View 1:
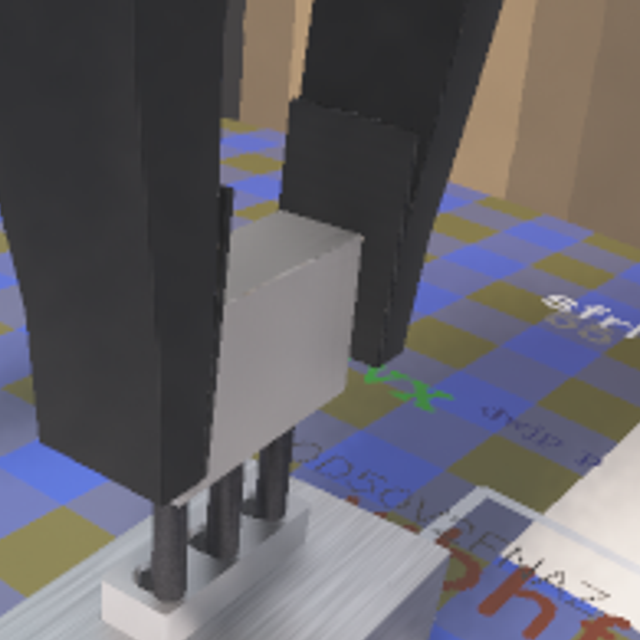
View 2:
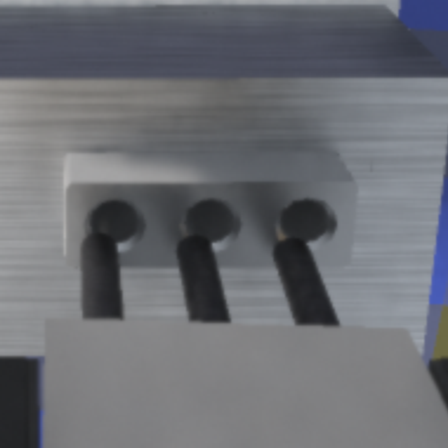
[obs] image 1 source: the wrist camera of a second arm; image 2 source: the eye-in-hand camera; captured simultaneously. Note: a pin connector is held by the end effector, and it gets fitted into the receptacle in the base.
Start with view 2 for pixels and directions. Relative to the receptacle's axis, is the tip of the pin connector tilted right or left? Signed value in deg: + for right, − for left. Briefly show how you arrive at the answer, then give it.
Tip at (195, 251)
20 mm back along its center line: (220, 368)
If it were straight, that would be at (227, 368)
The difference has a component of 7.2 px left
At about 9.49 px/mm, that's 7.2 / 9.49 = 0.8 mm
Its rear end leans asin(0.8 / 20) = 2° that way, so its tip points right
Answer: +2
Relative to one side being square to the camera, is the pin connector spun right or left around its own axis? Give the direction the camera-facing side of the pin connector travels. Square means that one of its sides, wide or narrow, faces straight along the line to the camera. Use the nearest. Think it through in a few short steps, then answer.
Across its tip, its midline runs from (82, 248) to (309, 254)
Square to the camera, that would run from (84, 270) to (308, 231)
So it's rolled about 13° right
Answer: right
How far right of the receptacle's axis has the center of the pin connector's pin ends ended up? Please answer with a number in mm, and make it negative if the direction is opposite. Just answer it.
-2.8
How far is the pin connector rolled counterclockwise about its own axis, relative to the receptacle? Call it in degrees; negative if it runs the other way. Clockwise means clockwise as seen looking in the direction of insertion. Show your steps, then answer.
Across its tip, its midline runs from (82, 248) to (309, 254)
Matched to the receptacle, that would run from (81, 249) to (309, 253)
So it's rolled about 0°
Answer: 0
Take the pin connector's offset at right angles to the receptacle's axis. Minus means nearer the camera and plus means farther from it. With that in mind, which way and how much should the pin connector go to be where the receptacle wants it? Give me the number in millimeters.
-2.5 mm
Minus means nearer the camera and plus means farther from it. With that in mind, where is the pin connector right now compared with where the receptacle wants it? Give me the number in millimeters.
+2.5 mm
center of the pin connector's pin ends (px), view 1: (222, 549)
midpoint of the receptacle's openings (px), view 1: (212, 538)
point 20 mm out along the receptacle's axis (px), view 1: (221, 420)
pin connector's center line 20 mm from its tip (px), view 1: (229, 431)
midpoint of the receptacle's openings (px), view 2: (210, 225)
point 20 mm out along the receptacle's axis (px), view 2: (246, 337)
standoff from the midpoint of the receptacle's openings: 0.7 mm
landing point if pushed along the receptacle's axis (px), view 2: (194, 247)
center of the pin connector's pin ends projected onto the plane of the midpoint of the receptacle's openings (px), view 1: (221, 553)
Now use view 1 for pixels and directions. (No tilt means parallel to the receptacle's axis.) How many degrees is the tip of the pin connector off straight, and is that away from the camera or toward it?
2°, away from the camera
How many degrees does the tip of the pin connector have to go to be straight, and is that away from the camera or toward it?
2°, toward the camera
